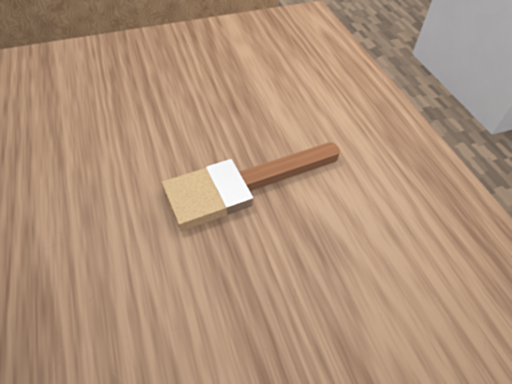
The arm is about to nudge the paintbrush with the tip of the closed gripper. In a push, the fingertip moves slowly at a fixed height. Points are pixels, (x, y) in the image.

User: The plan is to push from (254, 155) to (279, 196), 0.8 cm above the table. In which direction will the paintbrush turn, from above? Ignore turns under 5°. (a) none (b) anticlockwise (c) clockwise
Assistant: c
